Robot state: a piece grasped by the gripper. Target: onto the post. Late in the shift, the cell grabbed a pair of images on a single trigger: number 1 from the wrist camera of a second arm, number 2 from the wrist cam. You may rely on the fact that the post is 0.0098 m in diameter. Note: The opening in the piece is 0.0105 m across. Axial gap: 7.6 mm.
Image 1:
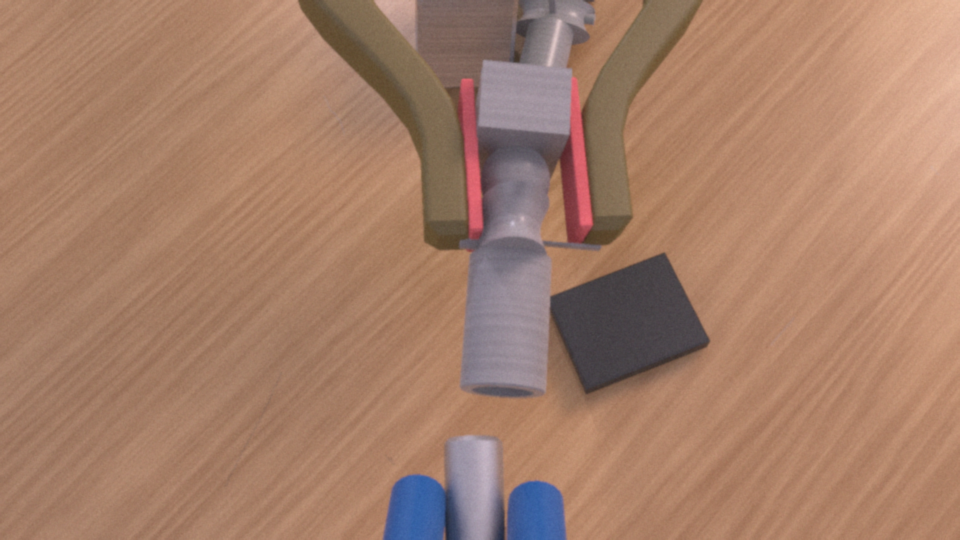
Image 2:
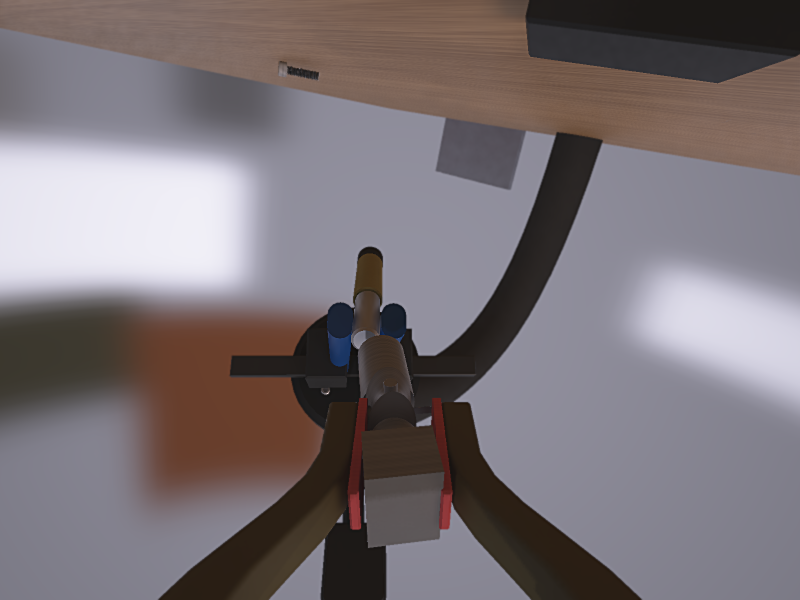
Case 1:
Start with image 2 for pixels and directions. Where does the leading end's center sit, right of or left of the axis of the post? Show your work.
Leading end at (380, 353), post at (365, 340)
Gap along the axis ≈ 7.6 mm
Pushed straight on, it lands at (380, 340)
Its miss has a component of 15.4 px right
Scale that way ≈ 3.0 px/mm
Offset = 15.4 / 3.0 = 5.1 mm
Answer: Right

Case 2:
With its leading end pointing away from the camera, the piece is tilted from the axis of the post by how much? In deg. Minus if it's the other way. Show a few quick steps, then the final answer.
If it were straight, the piece would be seen about 35° from end-on
It's seen about 36° from end-on
Its tail end leans 36 - 35 = 1° away from the camera, so its leading end points toward the camera
Answer: -1

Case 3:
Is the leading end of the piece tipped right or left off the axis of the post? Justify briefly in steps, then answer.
Leading end at (380, 353)
50 mm back along its center line: (400, 485)
If it were straight, that would be at (380, 485)
The difference has a component of 20.6 px right
At about 4.56 px/mm, that's 20.6 / 4.56 = 4.5 mm
Its tail end leans asin(4.5 / 50) = 5° that way, so its leading end points left
Answer: Left
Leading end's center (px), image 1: (502, 391)
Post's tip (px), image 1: (473, 437)
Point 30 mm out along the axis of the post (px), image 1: (469, 265)
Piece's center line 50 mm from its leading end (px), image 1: (518, 124)
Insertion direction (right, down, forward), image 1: [0.02, 0.96, -0.29]
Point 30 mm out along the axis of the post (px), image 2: (361, 400)
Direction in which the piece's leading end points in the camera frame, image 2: [-0.13, -0.47, 0.87]
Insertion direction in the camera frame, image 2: [-0.04, -0.47, 0.88]
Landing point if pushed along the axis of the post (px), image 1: (503, 437)
